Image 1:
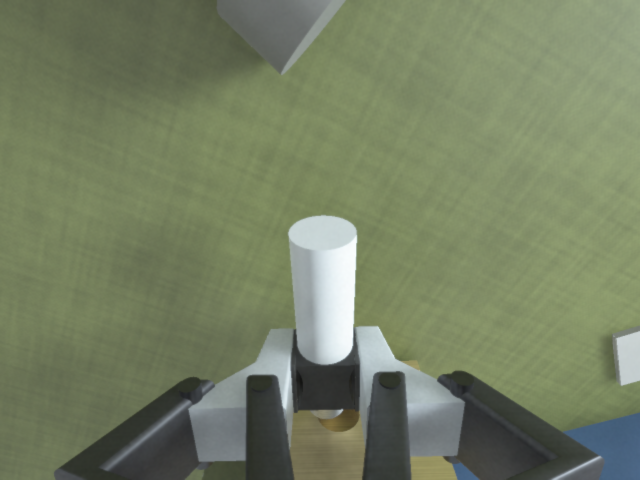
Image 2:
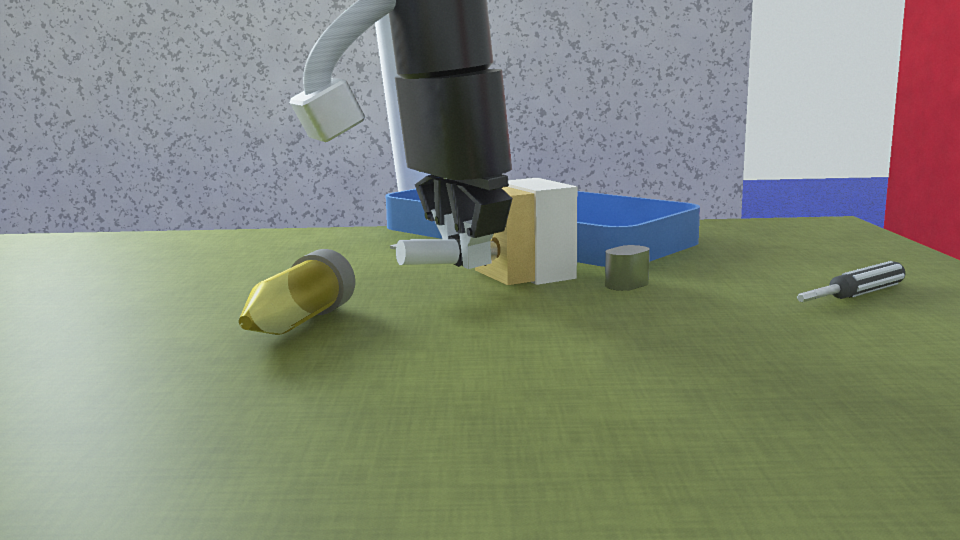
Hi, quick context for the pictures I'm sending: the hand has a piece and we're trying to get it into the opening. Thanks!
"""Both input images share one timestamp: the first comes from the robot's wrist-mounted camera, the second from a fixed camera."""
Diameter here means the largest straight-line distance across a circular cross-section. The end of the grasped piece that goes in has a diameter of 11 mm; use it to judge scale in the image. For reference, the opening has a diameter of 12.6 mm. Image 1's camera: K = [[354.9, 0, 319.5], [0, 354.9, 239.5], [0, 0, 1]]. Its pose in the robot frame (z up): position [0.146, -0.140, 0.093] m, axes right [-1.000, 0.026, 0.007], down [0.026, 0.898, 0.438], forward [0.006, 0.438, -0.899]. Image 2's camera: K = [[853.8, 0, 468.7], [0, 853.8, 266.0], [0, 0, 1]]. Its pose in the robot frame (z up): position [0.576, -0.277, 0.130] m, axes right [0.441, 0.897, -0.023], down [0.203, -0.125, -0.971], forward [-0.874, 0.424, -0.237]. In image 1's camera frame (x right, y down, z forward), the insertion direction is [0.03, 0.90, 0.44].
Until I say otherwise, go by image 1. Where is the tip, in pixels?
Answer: [326, 402]
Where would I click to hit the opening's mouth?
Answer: [338, 412]
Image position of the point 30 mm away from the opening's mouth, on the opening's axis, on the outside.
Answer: [337, 332]
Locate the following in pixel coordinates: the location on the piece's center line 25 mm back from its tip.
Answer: [325, 342]
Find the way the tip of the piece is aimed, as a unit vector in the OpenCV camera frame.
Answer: [0.02, 0.85, 0.53]
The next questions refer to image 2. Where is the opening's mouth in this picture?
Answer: [495, 247]
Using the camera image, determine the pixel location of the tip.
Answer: [493, 251]
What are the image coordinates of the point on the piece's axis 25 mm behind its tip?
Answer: [454, 251]
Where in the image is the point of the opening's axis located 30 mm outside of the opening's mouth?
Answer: [449, 253]
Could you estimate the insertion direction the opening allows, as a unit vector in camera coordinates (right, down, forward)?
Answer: [0.90, -0.12, 0.42]
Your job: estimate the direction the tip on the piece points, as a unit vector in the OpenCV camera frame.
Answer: [0.90, -0.02, 0.44]
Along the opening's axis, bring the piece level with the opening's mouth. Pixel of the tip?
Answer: [498, 250]
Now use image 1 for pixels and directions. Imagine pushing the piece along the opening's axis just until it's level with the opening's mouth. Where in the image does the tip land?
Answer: [326, 409]
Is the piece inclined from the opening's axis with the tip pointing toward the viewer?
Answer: no
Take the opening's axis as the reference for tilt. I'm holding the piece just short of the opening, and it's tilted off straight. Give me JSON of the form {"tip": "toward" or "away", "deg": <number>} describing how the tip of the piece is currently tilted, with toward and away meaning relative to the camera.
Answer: {"tip": "away", "deg": 6}
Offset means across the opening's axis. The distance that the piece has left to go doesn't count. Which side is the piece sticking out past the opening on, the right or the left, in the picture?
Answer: left
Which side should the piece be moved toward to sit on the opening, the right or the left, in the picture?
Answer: right
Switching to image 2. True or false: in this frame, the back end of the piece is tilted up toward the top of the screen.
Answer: True
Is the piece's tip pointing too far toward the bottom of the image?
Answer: Yes
